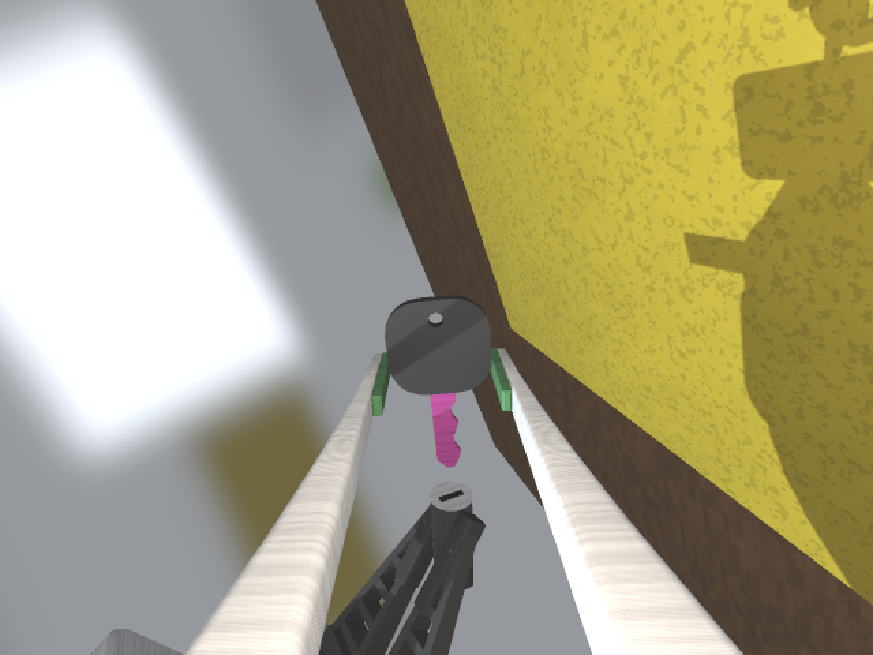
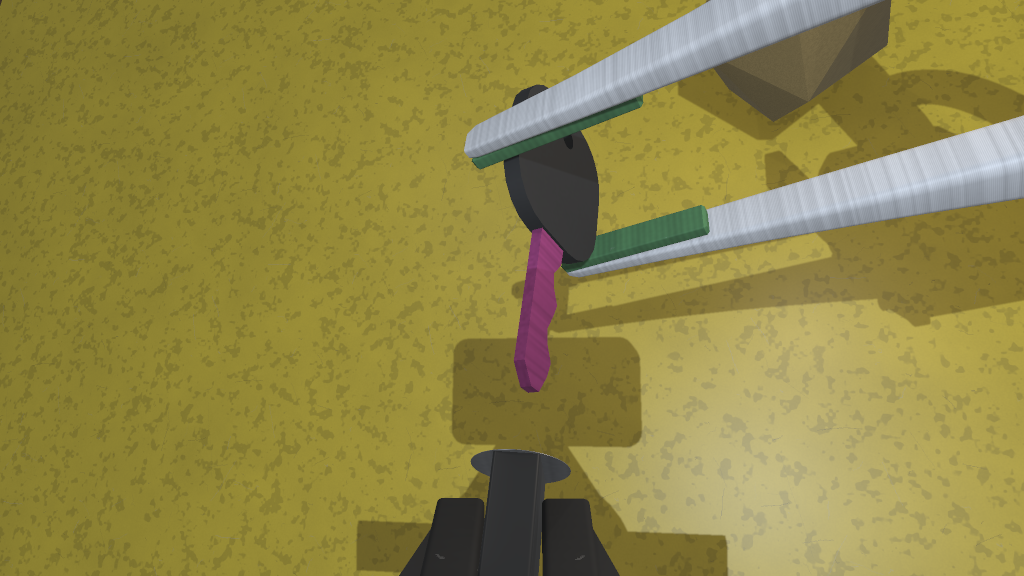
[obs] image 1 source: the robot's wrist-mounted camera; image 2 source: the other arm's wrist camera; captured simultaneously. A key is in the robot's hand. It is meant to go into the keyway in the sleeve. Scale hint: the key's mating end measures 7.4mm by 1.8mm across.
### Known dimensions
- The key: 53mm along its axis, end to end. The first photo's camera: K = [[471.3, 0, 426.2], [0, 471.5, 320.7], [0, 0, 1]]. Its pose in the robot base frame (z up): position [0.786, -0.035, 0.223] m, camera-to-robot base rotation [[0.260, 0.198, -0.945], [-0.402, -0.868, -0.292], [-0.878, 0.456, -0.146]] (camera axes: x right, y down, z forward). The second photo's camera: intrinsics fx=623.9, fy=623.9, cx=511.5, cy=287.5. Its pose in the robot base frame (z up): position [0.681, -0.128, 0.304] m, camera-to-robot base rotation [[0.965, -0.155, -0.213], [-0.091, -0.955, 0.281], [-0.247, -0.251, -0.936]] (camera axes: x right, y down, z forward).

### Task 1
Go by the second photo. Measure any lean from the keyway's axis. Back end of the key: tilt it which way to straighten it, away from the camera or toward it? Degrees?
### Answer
Away from the camera, 4.7°

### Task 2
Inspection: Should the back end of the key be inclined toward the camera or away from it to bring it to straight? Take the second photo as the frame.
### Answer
The back end should be inclined 4.7° away from the camera.

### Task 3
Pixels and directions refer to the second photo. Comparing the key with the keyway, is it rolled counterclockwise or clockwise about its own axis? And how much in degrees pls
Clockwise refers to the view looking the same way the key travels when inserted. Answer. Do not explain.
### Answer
clockwise, 25.4°
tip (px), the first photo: (450,465)
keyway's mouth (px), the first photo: (451,495)
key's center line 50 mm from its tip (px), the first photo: (434,310)
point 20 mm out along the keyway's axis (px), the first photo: (449,439)
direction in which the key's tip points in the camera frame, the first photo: [0.10, 0.92, 0.39]
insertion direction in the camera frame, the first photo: [0.05, 0.94, 0.32]
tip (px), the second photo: (529,389)
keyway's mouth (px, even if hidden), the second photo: (520,467)
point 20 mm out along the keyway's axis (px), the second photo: (533,337)
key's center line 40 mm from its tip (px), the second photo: (556,174)
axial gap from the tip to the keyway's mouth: 11 mm
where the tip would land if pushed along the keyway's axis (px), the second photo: (522,467)
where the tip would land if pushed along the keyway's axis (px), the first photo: (451,496)
